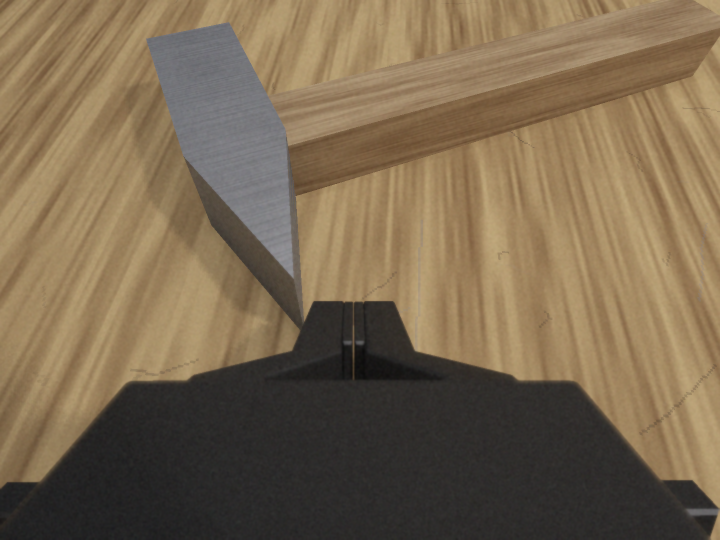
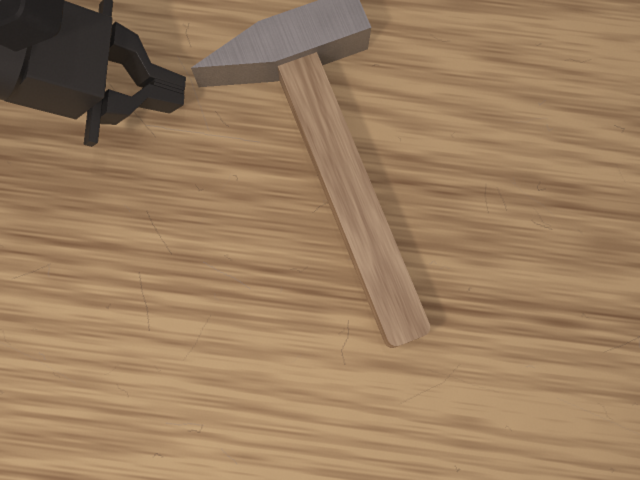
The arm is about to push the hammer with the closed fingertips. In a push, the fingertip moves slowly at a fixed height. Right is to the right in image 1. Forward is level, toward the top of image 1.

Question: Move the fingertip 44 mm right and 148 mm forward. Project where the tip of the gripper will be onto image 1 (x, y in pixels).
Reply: (456, 30)

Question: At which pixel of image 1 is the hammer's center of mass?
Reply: (262, 136)

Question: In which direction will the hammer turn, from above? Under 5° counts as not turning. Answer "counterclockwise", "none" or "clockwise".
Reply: counterclockwise

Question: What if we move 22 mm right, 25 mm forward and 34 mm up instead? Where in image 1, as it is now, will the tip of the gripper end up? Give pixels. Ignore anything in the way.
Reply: (455, 172)

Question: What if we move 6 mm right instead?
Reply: (376, 339)
